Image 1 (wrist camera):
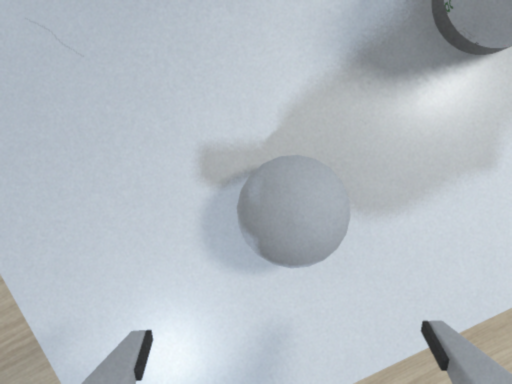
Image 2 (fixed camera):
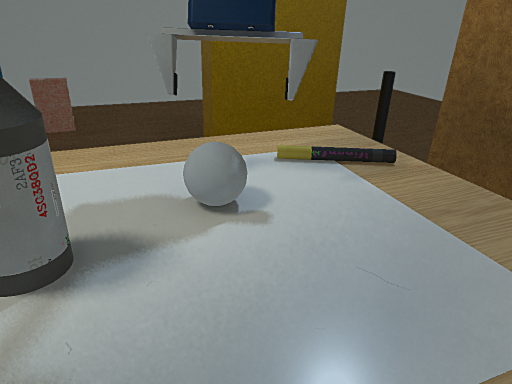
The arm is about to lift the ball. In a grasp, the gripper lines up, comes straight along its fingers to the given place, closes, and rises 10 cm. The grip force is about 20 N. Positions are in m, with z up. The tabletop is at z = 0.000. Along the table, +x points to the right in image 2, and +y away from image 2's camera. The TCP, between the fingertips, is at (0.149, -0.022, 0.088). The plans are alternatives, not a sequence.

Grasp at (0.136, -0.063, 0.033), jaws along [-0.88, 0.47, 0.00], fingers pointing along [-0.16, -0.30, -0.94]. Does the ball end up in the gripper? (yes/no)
yes

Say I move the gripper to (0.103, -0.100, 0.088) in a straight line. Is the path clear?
Yes

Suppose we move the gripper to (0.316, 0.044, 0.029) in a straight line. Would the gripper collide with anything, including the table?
No

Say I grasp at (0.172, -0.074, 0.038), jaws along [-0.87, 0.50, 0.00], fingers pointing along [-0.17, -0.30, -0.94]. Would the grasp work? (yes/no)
no

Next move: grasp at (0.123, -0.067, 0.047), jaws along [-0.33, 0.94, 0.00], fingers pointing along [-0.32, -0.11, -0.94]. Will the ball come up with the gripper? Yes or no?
No

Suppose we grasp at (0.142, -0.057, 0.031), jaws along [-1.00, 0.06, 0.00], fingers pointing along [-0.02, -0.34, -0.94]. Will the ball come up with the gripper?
Yes.
